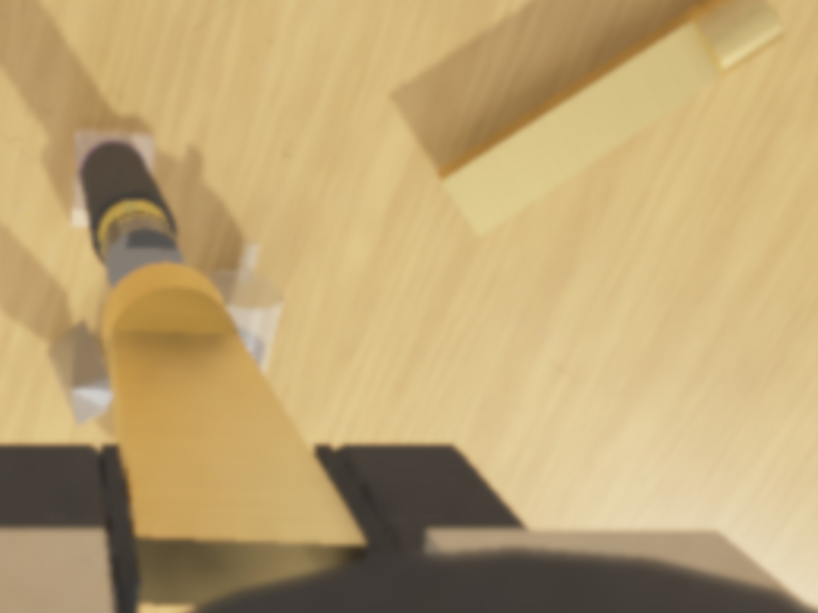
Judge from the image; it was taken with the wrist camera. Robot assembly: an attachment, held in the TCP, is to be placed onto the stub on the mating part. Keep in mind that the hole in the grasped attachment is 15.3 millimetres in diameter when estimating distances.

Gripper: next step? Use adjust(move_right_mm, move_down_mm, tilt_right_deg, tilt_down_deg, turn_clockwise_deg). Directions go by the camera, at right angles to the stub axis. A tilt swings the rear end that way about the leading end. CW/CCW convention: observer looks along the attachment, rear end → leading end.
adjust(0.0, 0.0, 0, 0, 0)
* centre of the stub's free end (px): (144, 266)
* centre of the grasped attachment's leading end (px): (164, 323)
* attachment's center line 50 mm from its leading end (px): (203, 440)
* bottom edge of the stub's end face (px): (143, 304)
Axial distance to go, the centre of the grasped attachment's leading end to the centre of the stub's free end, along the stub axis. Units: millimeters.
Hard to tell when looking along the axis: about 21 to 44 mm. A look from the side would help.
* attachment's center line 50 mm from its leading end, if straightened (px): (203, 440)
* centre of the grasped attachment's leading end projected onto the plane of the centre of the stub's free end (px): (144, 266)
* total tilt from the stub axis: 0°
